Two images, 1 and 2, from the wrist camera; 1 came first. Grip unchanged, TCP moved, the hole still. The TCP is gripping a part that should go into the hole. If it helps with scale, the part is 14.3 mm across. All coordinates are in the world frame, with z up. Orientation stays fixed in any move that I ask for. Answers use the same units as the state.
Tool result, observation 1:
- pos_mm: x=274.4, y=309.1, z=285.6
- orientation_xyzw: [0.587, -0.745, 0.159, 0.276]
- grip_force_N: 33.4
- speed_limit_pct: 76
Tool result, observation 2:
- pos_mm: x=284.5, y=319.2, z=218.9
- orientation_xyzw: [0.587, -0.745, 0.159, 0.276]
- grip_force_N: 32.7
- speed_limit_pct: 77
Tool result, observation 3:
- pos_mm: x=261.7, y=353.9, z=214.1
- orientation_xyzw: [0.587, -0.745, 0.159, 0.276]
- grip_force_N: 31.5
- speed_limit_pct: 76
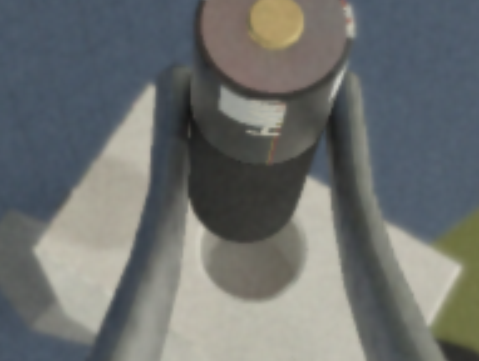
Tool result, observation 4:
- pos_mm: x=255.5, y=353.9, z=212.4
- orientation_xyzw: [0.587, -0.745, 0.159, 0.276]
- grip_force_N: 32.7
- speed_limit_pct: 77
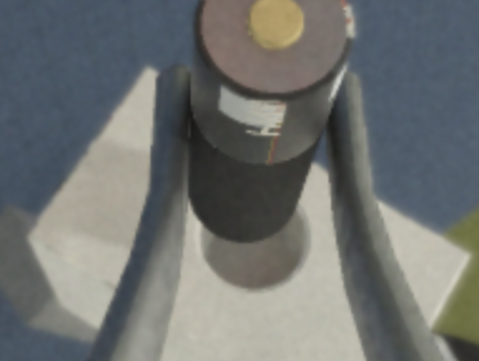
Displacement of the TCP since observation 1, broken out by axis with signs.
x=-18.9, y=44.8, z=-73.2
